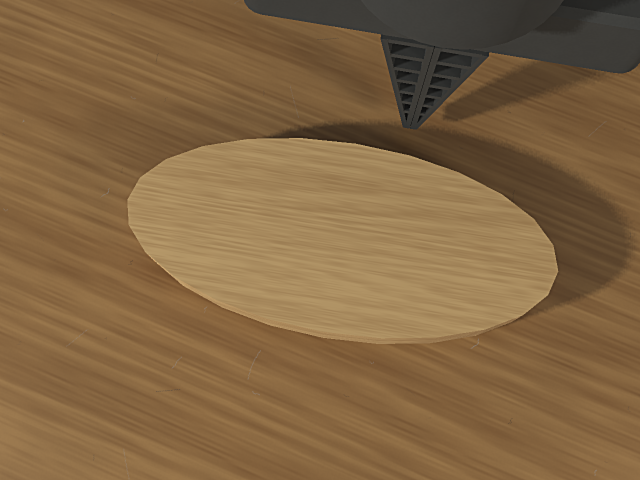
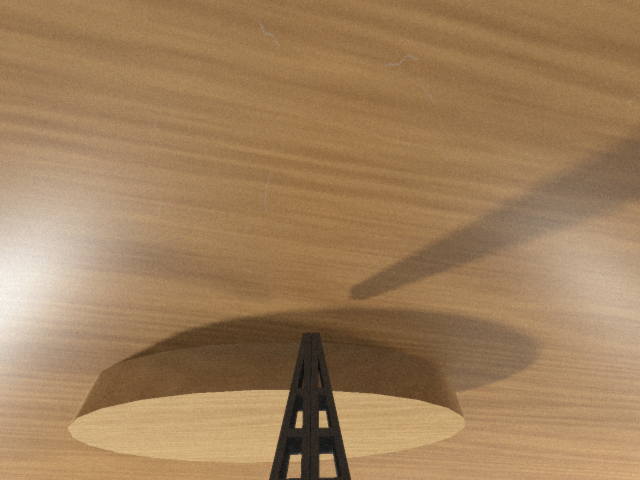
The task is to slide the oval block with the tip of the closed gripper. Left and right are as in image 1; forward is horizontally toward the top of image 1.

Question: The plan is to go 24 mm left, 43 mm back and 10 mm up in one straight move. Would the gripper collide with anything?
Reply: Yes
